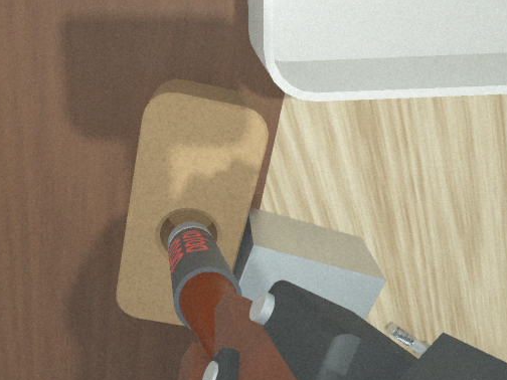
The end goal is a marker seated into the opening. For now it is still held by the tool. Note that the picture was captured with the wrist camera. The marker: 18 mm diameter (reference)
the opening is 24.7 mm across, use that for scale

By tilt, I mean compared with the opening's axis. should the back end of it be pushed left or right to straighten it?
left
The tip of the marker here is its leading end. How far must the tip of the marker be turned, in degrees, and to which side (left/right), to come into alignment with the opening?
6 degrees, right
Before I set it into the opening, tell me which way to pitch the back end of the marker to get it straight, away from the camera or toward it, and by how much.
Away from the camera by 17°
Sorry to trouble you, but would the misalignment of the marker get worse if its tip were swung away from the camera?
Yes
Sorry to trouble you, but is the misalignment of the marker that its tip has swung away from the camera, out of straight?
Yes
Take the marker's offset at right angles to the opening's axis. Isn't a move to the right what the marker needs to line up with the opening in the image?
No
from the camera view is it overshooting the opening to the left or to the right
to the right
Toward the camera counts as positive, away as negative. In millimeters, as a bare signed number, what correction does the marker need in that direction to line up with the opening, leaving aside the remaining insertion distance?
-4.6
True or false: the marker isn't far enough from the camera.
True
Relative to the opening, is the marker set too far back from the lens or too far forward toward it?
Too far forward toward the lens, 4.6 mm.
